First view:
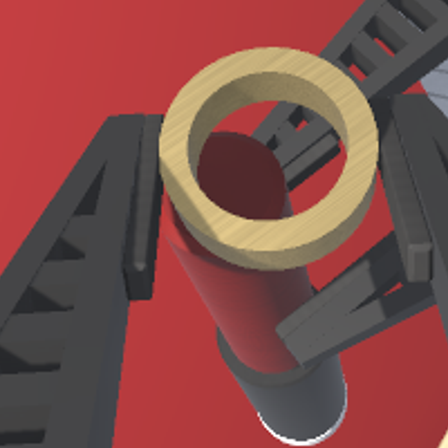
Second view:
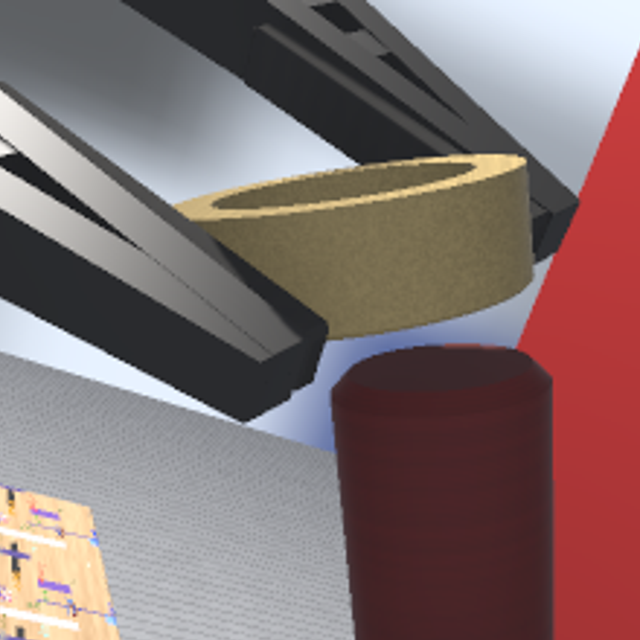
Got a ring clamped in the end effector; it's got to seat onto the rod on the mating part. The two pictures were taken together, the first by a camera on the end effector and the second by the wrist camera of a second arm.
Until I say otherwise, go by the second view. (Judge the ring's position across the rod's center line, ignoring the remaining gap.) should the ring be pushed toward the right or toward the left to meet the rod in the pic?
toward the right
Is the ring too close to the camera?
Yes.
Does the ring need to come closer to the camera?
No.
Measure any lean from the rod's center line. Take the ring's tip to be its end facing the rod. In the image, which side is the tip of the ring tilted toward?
Right
